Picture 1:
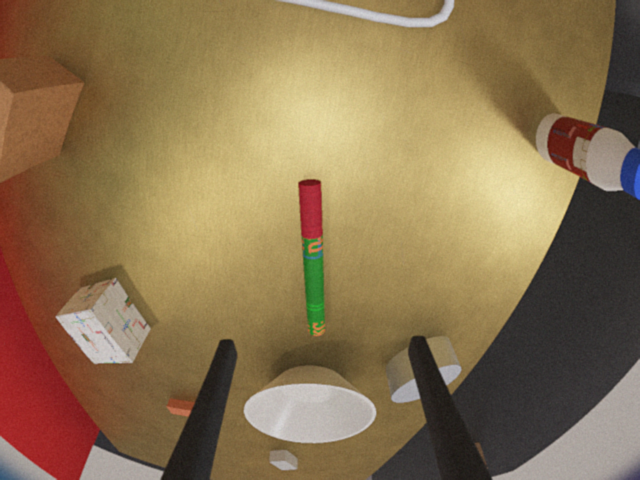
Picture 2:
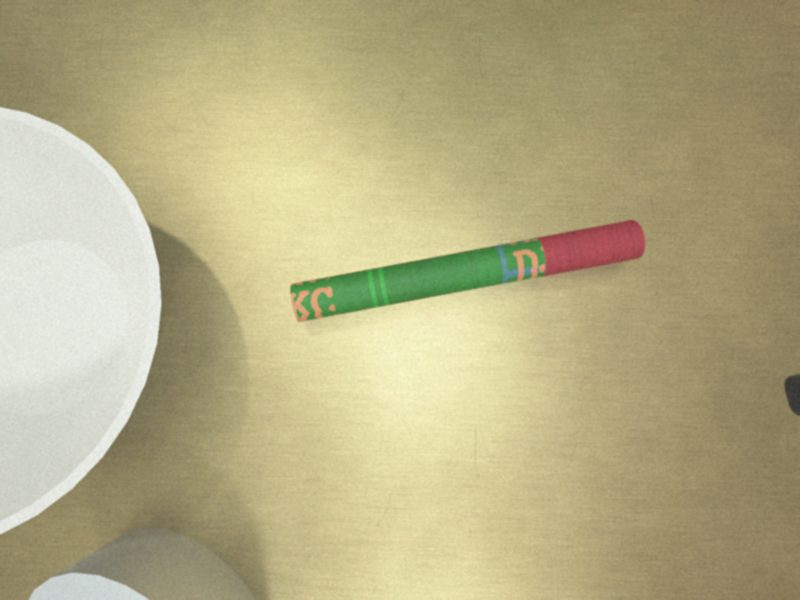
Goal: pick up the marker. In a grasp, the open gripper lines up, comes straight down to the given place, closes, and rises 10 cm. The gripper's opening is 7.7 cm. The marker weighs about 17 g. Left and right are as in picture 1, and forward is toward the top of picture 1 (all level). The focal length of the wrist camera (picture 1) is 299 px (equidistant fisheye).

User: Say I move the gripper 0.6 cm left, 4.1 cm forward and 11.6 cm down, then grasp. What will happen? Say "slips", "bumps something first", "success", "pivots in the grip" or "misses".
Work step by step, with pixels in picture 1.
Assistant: Open fingertips: (257, 179) and (366, 176)
Their height above the table: 0.4 cm
Way in: clear.
The fingers overlap it by 1.2 cm from their tips.
Width at the pads: 1.5 cm
Once gripped, the pads press on it head-on.
Weight: about 17 g
Center of mass: (313, 267), 6.8 cm horizontally from the middle of where it's gripped
The pads can hold that.
Answer: success

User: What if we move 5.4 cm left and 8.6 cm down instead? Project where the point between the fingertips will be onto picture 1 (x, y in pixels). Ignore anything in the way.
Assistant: (241, 249)

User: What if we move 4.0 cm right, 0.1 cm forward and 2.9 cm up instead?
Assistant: (429, 397)

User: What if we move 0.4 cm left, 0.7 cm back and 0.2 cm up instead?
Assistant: (314, 361)

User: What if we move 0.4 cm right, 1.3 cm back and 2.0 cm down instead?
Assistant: (330, 336)
